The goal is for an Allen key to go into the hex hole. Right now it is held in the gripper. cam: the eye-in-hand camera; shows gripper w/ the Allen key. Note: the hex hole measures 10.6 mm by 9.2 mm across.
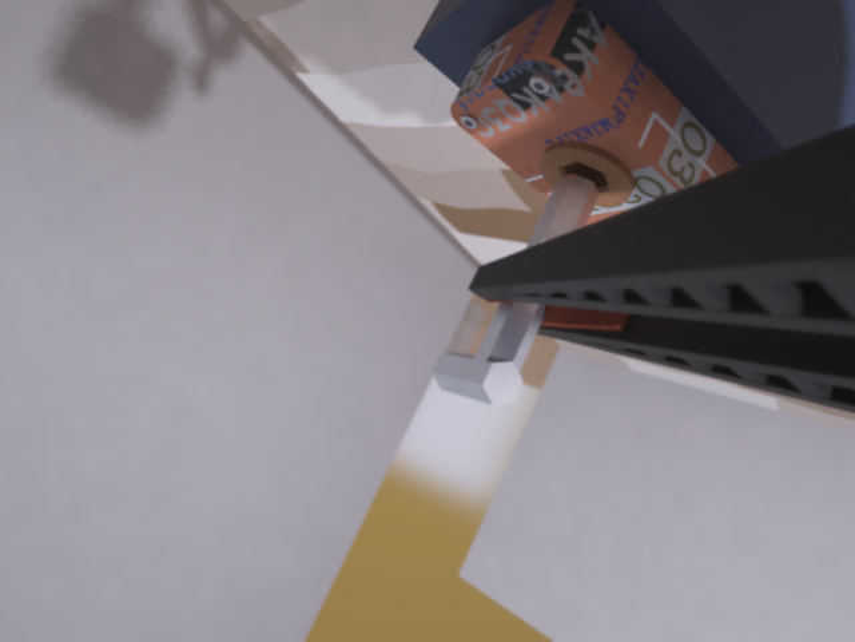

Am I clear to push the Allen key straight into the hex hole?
Yes. It's lined up and straight, so guide it straight in.
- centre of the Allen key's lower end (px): [579, 184]
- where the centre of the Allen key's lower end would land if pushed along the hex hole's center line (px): [582, 178]
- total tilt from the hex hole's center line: 0 degrees
